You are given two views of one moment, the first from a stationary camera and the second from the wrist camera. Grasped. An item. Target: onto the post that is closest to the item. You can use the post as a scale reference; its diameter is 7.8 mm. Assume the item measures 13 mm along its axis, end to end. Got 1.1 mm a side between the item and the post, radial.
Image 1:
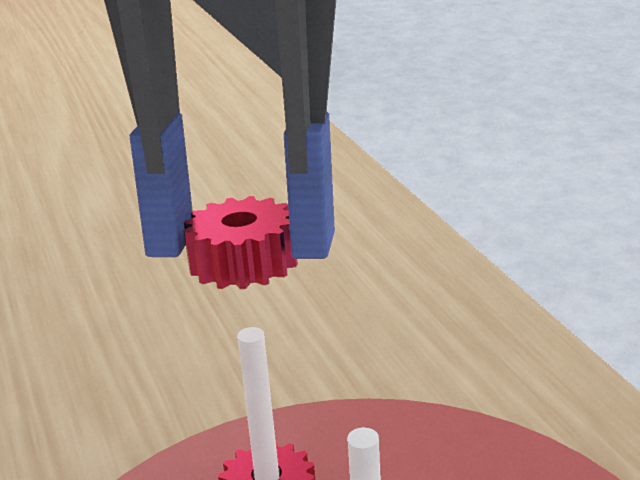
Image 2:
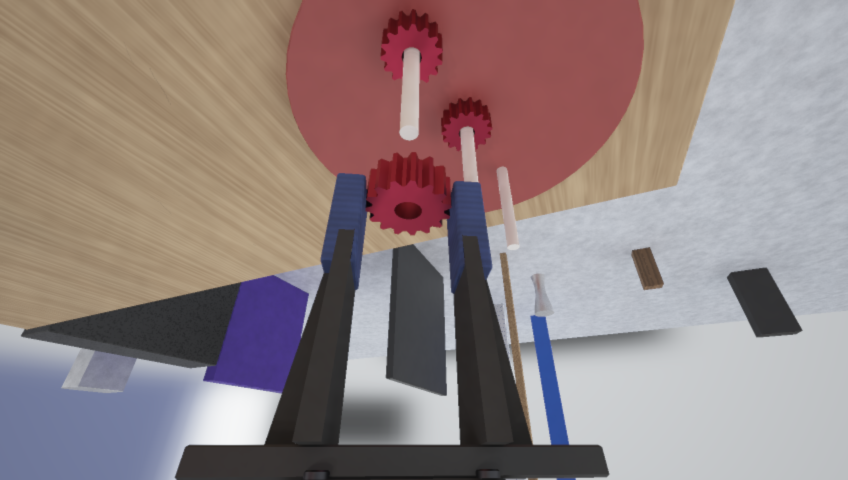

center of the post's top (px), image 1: (250,334)
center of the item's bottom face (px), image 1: (244,262)
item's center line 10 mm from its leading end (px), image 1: (240,230)
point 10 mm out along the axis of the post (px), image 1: (247,305)
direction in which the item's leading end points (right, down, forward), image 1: [0.07, 0.90, 0.44]
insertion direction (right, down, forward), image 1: [0.06, 0.87, 0.48]
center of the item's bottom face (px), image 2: (409,183)
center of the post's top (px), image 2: (409,133)
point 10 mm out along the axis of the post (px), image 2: (408,150)
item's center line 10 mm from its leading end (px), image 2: (408,203)
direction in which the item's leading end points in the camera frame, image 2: [0.01, -0.84, 0.55]
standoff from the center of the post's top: 25.4 mm
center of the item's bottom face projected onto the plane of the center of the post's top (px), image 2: (410,136)
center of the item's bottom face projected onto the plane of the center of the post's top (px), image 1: (252,337)
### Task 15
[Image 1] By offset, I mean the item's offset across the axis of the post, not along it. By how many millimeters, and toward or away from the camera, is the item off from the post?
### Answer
1.7 mm toward the camera.
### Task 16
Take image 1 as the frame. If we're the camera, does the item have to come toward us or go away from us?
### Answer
away from us
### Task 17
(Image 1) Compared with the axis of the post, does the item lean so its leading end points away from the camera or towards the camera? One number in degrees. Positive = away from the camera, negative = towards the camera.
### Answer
-3
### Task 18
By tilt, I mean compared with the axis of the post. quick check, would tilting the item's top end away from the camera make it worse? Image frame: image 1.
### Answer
yes
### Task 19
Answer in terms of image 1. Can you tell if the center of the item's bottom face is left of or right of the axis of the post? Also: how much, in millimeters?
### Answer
right, 0.5 mm
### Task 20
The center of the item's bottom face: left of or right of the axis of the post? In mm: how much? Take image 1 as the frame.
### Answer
right, 0.5 mm
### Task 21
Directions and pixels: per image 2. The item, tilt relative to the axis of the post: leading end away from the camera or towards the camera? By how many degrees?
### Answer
away, 3°
